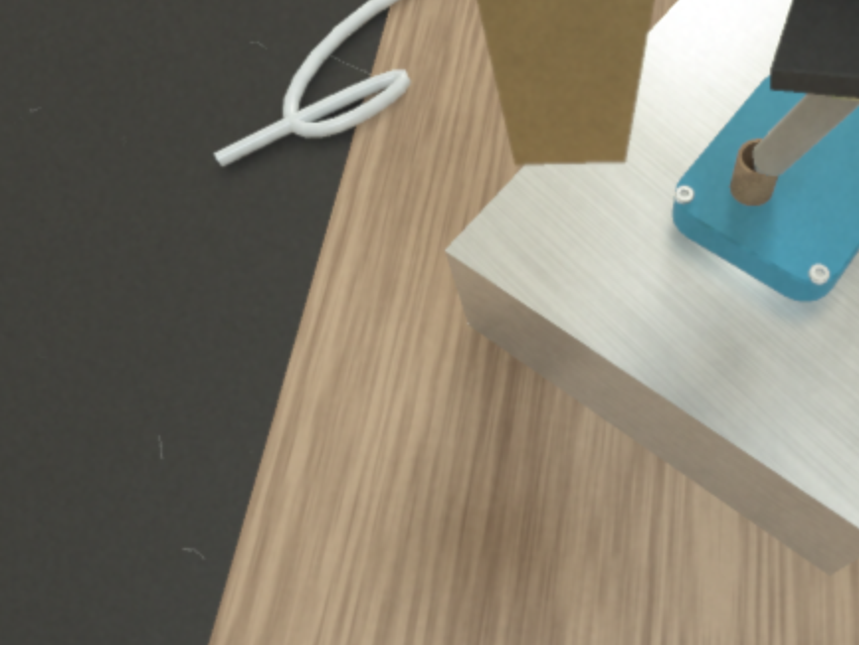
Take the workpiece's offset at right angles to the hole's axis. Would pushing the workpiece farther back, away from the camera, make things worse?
No

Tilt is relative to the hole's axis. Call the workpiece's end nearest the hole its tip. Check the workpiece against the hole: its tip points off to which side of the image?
Left
